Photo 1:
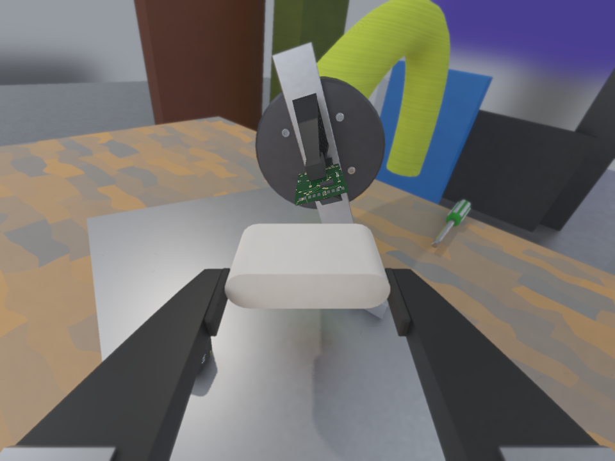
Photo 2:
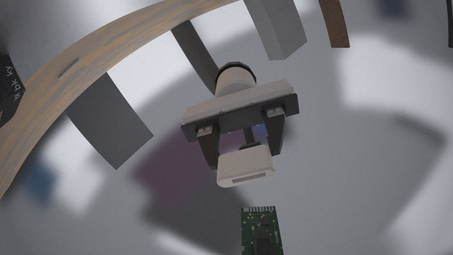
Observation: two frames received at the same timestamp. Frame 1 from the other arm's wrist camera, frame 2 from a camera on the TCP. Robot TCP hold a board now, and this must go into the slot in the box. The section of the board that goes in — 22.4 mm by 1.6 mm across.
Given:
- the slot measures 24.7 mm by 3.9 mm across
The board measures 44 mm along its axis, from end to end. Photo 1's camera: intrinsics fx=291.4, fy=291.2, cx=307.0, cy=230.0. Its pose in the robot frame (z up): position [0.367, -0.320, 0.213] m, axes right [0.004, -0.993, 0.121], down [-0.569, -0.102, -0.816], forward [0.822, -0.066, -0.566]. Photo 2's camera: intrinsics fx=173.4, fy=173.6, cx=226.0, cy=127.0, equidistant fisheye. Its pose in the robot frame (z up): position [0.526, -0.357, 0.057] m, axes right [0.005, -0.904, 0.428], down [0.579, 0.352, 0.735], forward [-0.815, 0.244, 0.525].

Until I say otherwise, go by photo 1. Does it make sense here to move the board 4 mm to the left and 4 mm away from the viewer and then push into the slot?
Not yet. Tilt the board's rear end 7° toward the viewer, pivoting on its tip. Turn it 16° anticlockwise, as seen from its rear end. Then make that move, and push it straight in.
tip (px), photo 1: (321, 197)
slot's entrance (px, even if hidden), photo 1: (314, 238)
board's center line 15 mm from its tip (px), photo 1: (320, 186)
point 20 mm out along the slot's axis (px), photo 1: (313, 210)
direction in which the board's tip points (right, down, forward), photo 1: [-0.01, 0.44, -0.90]
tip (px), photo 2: (258, 207)
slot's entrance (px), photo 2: (249, 178)
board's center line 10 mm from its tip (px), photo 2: (259, 219)
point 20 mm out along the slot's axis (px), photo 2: (251, 201)
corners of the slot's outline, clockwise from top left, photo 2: (231, 180), (265, 172), (266, 175), (233, 183)
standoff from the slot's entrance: 23 mm
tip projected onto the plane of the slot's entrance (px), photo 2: (254, 180)
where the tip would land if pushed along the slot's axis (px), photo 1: (324, 227)
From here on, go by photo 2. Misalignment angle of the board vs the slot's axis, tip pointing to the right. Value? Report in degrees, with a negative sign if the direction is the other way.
+1
